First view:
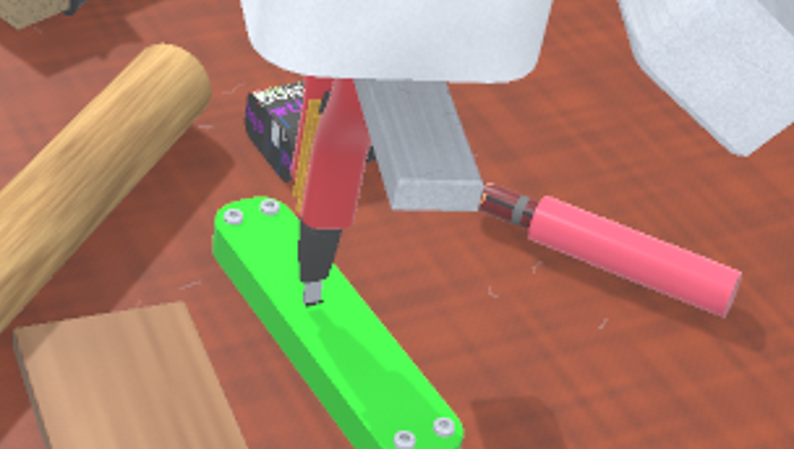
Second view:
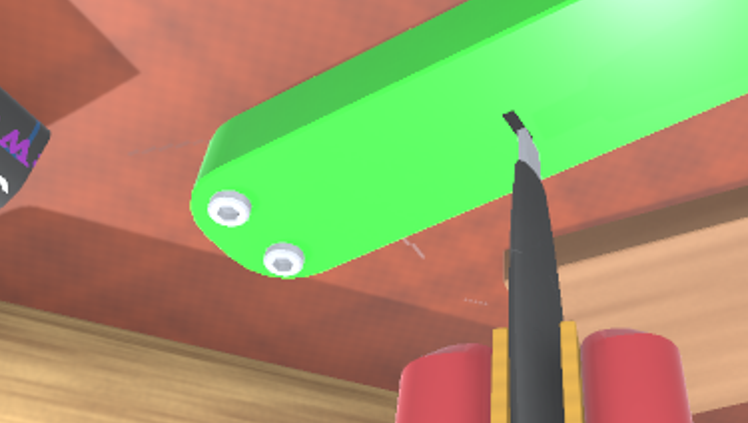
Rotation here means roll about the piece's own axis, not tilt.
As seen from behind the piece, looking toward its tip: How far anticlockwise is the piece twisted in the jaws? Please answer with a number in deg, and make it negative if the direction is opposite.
+14

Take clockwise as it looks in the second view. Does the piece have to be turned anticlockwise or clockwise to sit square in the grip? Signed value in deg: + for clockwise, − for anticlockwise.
+14

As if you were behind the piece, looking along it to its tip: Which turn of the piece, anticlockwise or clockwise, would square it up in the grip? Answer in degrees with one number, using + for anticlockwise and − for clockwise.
-14

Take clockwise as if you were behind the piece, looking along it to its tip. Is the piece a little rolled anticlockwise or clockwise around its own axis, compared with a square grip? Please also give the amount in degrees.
Anticlockwise, 14°
